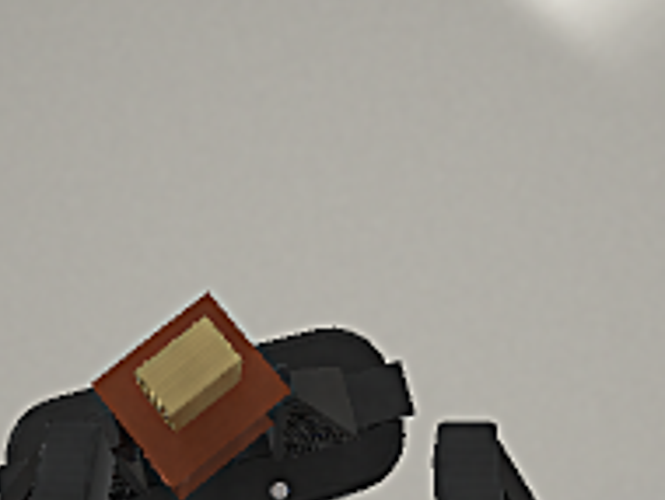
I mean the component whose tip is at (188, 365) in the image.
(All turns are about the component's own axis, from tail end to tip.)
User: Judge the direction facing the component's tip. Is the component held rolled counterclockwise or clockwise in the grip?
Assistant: counterclockwise

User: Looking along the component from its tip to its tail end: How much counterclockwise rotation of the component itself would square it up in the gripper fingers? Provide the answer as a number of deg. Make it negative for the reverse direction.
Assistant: -25

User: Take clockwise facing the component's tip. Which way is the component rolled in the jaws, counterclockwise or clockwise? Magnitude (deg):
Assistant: counterclockwise, 25°

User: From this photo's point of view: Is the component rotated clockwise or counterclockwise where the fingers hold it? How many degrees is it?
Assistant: counterclockwise, 25°
